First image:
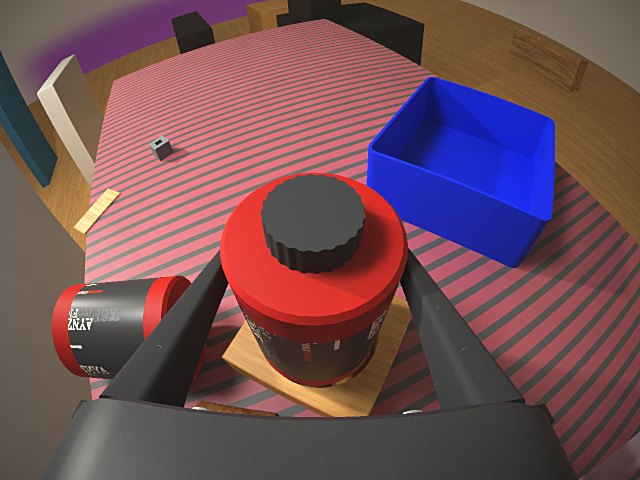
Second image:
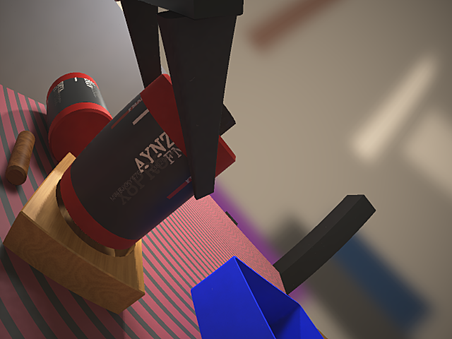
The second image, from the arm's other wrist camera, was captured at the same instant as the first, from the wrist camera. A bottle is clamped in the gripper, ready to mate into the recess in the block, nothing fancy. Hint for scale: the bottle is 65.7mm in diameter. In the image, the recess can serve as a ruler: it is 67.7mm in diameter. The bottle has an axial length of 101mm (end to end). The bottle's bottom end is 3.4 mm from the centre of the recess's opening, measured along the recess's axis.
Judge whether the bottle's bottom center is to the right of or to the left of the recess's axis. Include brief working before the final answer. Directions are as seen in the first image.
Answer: Bottom at (316, 330), recess at (319, 331)
Gap along the axis ≈ 3.4 mm
Pushed straight in, it lands at (316, 332)
Its miss has a component of 3.5 px to the left
Scale that way ≈ 1.73 px/mm
Offset = 3.5 / 1.73 = 2.0 mm
=> Left

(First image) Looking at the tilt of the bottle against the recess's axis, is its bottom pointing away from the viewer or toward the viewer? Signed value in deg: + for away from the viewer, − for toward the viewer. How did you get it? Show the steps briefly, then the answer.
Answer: Bottom at (316, 330)
50 mm back along its center line: (315, 288)
If it were straight, that would be at (308, 287)
The difference has a component of 1.9 px toward the viewer
At about 1.98 px/mm, that's 1.9 / 1.98 = 1.0 mm
Its upper end leans asin(1.0 / 50) = 1° that way, so its bottom points away from the viewer
=> 1
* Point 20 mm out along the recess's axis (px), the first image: (317, 316)
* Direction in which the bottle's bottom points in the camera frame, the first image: [0.00, 0.60, 0.80]
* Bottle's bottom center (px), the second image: (99, 207)
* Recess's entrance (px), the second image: (98, 213)
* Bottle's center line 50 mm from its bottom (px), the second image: (151, 158)
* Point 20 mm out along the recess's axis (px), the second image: (116, 193)
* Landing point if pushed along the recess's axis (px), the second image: (96, 210)

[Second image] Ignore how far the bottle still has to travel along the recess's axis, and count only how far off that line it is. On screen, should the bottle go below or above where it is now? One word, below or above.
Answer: below

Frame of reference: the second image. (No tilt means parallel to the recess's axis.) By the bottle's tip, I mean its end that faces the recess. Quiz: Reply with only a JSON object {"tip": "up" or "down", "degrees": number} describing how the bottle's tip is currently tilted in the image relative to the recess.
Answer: {"tip": "up", "degrees": 2}

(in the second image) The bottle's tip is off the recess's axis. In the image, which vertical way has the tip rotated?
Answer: Up

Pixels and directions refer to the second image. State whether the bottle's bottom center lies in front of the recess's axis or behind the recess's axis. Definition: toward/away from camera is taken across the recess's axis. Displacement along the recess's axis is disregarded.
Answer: Behind
